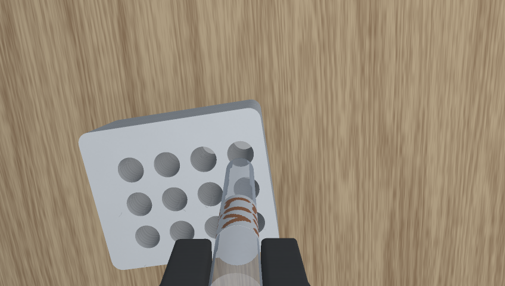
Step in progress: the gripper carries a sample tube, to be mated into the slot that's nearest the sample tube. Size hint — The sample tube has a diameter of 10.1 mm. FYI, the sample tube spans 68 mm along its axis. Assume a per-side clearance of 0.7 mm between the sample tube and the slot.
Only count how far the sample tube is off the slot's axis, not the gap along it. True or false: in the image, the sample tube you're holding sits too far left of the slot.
False
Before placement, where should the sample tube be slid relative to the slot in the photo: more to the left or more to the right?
It should be slid more to the left.
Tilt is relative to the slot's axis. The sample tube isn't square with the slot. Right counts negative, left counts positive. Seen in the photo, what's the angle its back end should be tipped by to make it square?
3°
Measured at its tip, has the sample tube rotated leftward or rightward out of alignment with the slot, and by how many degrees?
Leftward, 3°
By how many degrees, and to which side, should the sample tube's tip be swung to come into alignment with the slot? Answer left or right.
3 degrees, right
